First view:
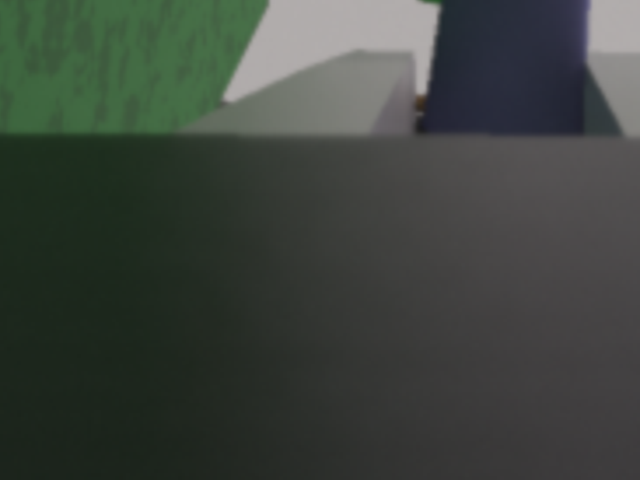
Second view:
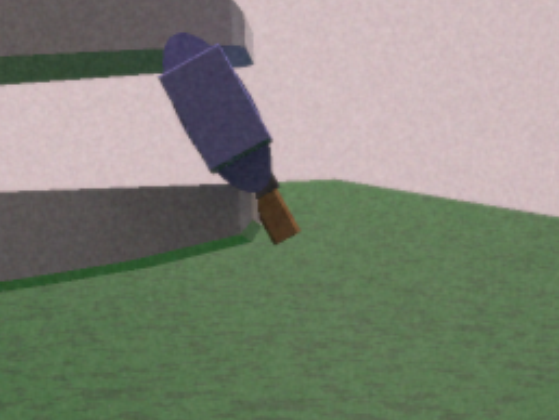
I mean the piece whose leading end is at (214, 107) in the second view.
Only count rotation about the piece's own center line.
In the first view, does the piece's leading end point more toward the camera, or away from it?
away
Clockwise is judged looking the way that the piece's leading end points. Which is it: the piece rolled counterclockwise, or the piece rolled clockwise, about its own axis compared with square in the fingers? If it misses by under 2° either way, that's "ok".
clockwise
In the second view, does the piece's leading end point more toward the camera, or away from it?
toward
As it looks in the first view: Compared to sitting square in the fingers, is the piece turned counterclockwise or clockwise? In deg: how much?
27° clockwise
